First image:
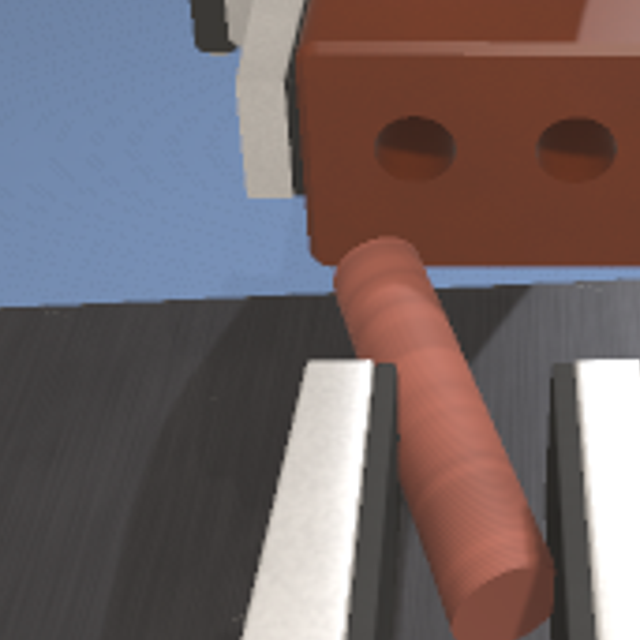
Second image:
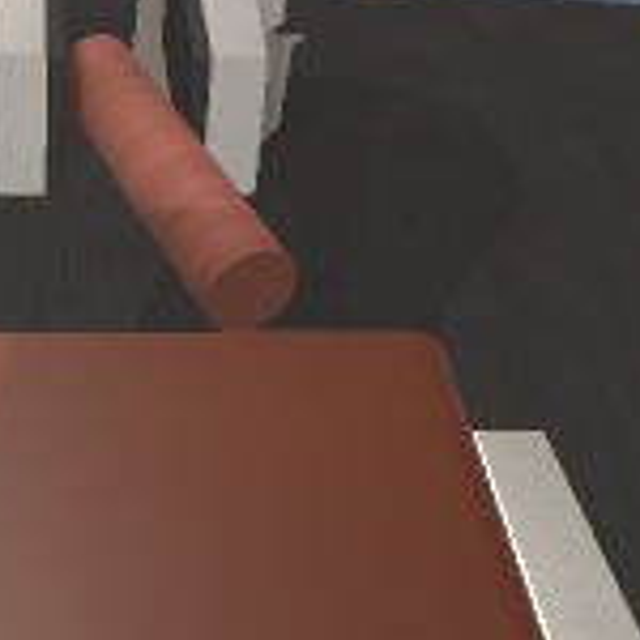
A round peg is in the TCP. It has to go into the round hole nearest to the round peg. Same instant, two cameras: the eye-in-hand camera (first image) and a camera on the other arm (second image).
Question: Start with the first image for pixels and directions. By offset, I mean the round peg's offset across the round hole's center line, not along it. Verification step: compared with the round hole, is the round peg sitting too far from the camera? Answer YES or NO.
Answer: YES
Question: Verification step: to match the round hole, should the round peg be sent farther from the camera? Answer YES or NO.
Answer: NO
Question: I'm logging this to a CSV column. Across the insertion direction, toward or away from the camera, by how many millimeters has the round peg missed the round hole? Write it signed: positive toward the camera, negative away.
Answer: -1.0
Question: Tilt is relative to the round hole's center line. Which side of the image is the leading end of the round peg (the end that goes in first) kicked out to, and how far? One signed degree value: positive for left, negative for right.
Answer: 19°
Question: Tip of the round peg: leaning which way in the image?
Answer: Left
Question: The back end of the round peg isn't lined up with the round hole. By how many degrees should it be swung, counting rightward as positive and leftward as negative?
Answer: -19°
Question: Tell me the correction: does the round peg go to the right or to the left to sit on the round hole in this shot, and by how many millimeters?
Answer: To the right, 3.5 millimeters
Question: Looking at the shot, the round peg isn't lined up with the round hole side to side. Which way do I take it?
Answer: Right
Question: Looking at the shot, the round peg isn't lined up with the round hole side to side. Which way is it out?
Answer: Left
